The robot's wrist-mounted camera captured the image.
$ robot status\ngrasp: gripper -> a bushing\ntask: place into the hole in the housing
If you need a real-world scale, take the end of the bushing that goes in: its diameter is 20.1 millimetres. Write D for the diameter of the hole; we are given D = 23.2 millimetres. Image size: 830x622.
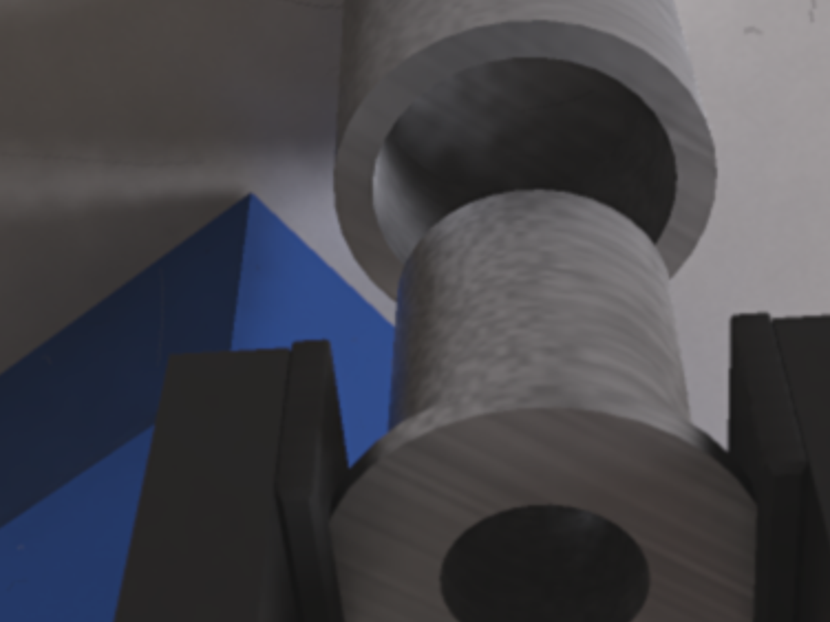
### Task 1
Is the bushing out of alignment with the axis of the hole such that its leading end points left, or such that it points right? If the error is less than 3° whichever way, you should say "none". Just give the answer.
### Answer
none
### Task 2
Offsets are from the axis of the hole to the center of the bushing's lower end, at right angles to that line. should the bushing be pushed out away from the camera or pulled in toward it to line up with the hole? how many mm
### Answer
pulled in toward the camera, 4.0 mm
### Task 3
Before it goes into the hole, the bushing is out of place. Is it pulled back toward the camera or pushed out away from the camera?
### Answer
Pushed out
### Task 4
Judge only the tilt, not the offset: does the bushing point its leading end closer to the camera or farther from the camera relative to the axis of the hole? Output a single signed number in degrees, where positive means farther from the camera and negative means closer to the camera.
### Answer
+1
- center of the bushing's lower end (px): [533, 305]
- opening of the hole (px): [524, 190]
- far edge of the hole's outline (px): [536, 309]
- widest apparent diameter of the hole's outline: 304 px
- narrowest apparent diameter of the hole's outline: 251 px
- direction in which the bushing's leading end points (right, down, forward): [0.05, -0.57, 0.82]
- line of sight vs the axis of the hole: 34°
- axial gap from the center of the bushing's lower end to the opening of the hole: 9.2 mm
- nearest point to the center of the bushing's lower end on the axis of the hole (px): [531, 261]
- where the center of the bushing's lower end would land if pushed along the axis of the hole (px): [525, 233]
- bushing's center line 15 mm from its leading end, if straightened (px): [547, 443]
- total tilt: 3°
